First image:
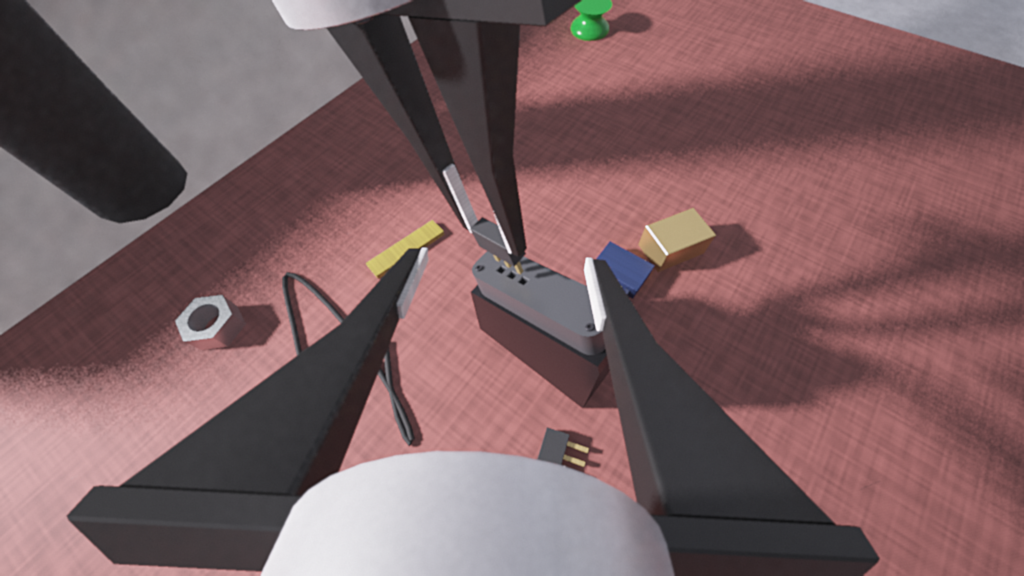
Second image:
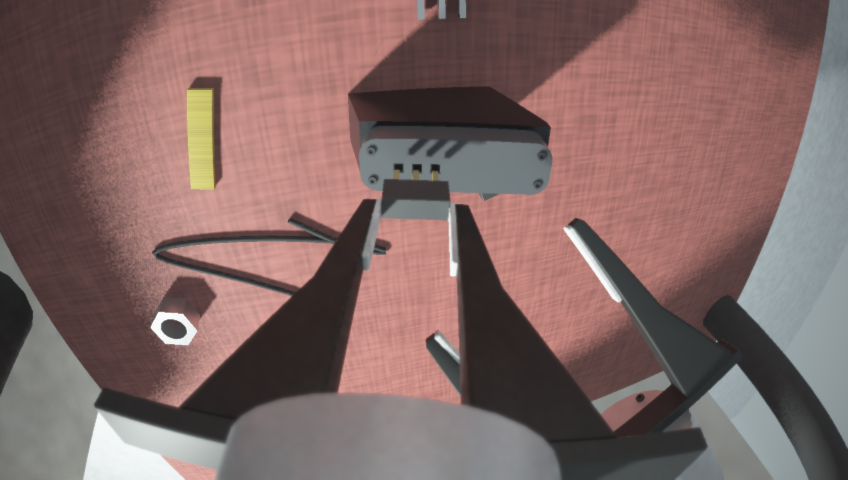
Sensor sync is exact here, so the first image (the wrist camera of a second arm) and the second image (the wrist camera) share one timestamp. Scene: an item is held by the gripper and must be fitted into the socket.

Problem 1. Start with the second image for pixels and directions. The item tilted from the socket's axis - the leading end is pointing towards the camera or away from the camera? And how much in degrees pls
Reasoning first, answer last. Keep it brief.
If it were straight, the item would be seen about 25° from end-on
It's seen about 30° from end-on
Its tail end leans 30 - 25 = 5° away from the camera, so its leading end points towards the camera
Answer: towards, 5°
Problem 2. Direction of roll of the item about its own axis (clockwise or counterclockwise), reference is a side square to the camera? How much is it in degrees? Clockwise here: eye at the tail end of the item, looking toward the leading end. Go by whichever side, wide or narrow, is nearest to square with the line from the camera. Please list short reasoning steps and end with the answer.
Across its leading end, its midline runs from [393, 172] to [437, 173]
Square to the camera, that would run from [393, 173] to [437, 173]
So it's rolled about 2° clockwise
Answer: clockwise, 2°
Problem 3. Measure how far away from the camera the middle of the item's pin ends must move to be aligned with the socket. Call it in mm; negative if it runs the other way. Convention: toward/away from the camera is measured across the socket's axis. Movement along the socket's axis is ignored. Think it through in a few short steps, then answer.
The second image: leading end at [415, 173], socket at [417, 168]
The first image: leading end at [509, 265], socket at [512, 275]
Let g be the gap along the axis, d the offset away from the second image's camera, and s the offset to the right in the second image
s ≈ -0.5 mm
In the second image it looks 2.0 mm out along the axis: 0.41 g + 0.91 d = 2.0
In the first image it looks 5.1 mm out along the axis: 0.68 g - 0.35 d - 0.64 s = 5.1
Solving: g = 6.6 mm, d = -0.8 mm
Answer: 0.8
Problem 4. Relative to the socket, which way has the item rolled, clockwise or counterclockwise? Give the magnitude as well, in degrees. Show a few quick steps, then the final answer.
Across its leading end, its midline runs from [393, 172] to [437, 173]
Matched to the socket, that would run from [393, 173] to [437, 173]
So it's rolled about 2° clockwise
Answer: clockwise, 2°
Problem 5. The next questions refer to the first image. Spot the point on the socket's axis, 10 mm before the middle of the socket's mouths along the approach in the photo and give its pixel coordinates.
[507, 262]
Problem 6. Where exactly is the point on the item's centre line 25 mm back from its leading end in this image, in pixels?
[494, 234]
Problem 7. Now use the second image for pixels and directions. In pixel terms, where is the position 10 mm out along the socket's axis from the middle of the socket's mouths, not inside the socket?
[416, 178]
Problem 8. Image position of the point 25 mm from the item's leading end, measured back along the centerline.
[415, 206]
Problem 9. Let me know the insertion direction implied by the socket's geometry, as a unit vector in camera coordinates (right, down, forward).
[0.01, -0.56, 0.83]
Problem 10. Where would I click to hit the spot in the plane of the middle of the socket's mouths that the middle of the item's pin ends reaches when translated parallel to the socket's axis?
[416, 166]
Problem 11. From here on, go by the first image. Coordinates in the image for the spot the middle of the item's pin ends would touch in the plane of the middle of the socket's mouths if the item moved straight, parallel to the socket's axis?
[512, 273]
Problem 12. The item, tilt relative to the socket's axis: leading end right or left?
right
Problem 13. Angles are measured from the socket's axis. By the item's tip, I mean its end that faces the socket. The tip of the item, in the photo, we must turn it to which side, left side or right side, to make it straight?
left
